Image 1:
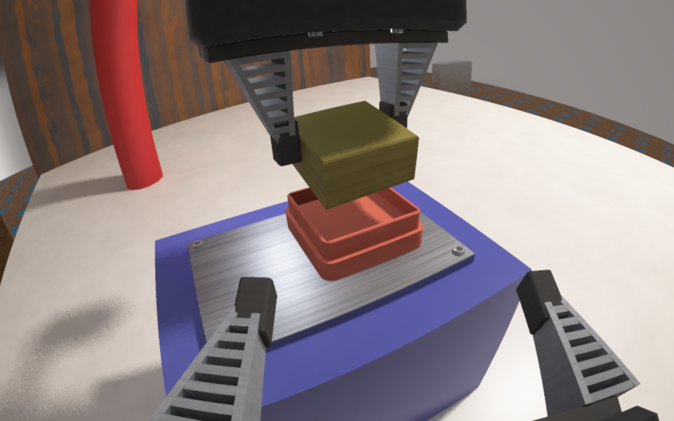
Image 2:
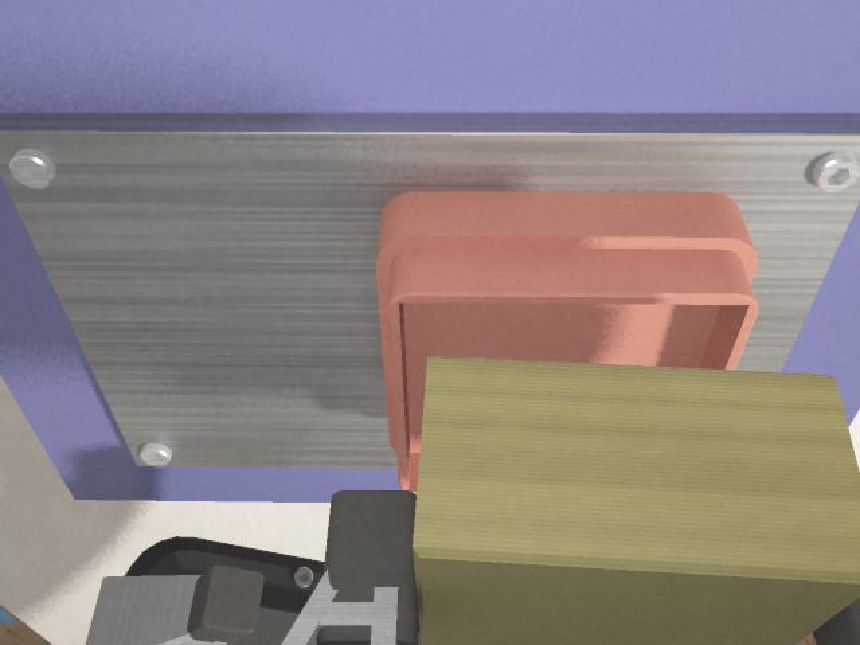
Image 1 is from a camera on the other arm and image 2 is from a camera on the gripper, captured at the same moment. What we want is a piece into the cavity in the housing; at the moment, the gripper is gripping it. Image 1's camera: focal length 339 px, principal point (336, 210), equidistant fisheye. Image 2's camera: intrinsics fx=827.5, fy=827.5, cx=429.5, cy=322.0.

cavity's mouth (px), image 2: (556, 411)
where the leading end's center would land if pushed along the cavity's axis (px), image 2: (587, 378)
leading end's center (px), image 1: (348, 169)
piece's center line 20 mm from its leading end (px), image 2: (607, 608)
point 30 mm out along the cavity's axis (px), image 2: (577, 608)
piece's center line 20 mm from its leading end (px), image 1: (347, 131)
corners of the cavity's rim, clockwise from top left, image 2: (399, 302), (749, 305), (677, 494), (408, 491)
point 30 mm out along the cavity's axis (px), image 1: (347, 140)
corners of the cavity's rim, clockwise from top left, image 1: (289, 194), (367, 172), (418, 210), (326, 241)
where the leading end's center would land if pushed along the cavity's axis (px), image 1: (349, 192)
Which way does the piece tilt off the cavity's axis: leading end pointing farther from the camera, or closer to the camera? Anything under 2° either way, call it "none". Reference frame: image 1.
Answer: farther
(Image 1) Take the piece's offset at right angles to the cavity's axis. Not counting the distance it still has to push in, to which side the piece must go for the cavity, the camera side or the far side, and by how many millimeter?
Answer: To the camera side, 8.4 mm.
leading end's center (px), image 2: (598, 451)
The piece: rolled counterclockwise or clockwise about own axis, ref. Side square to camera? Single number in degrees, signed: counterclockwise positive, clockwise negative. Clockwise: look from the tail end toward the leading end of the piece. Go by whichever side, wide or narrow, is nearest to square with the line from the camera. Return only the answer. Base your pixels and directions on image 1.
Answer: 27.4
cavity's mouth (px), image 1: (350, 201)
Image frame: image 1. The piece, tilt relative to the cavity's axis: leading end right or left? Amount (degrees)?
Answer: left, 1.3°
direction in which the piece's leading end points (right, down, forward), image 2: [0.07, -0.82, 0.57]
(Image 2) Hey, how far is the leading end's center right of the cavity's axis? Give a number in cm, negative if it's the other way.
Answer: 0.50
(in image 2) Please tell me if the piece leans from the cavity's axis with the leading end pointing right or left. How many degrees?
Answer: right, 4.4°
